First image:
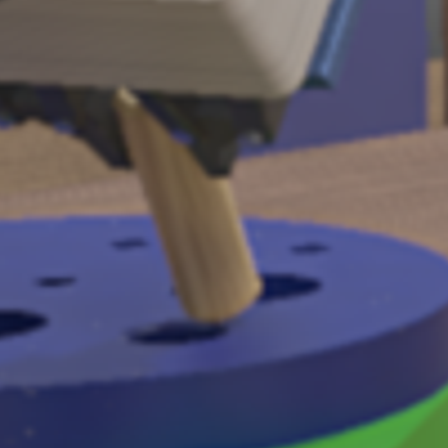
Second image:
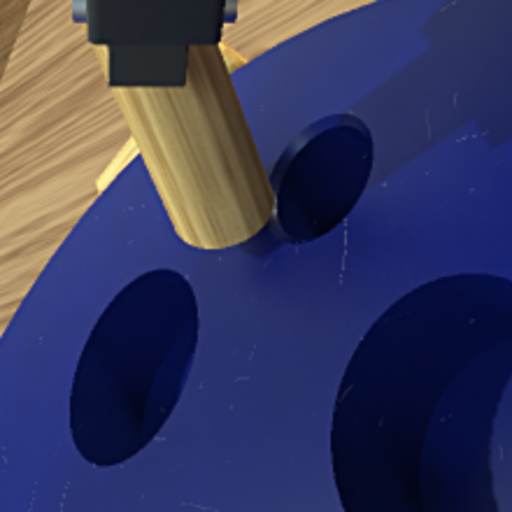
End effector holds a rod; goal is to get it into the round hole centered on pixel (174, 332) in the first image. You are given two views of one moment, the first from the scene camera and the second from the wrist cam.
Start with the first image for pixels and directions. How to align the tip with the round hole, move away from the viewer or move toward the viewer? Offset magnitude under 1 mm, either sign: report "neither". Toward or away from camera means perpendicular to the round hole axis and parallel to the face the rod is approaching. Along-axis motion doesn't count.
toward
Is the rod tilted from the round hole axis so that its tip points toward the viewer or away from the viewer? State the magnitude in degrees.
27.3° away
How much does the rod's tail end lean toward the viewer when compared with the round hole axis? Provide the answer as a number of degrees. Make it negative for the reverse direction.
27.3
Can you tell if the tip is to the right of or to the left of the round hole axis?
right
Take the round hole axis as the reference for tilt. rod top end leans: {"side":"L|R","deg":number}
{"side":"L","deg":13.1}
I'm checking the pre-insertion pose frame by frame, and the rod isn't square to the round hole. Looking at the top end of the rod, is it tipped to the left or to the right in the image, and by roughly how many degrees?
To the left, about 13.1°
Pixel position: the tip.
[221, 300]
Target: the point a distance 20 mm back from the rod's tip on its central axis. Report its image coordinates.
[198, 229]
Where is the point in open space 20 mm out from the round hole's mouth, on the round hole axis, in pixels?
[172, 237]
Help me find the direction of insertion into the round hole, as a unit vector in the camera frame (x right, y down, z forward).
[0.02, 1.00, 0.03]
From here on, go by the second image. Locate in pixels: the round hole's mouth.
[316, 176]
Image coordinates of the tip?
[226, 216]
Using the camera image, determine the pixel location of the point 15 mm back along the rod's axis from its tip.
[199, 151]
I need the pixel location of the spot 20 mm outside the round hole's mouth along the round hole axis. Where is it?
[225, 115]
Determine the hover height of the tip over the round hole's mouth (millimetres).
3.5
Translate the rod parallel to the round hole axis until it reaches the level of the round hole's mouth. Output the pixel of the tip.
[241, 225]
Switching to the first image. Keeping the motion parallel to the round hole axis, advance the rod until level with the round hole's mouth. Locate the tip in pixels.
[222, 317]
